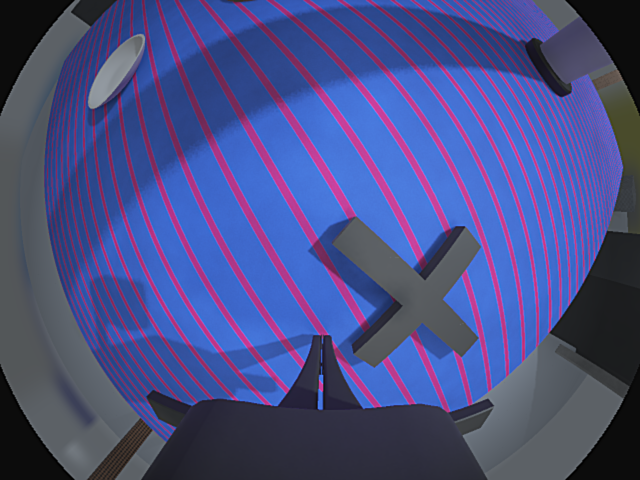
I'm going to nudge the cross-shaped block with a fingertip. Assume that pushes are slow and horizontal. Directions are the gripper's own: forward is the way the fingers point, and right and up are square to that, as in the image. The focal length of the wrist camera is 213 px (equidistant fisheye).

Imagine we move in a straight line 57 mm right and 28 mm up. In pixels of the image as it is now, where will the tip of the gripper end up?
(415, 295)

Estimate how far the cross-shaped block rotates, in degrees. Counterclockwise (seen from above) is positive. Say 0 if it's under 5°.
0

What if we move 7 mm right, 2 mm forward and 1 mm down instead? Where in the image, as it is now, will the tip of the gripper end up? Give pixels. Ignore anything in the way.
(333, 337)
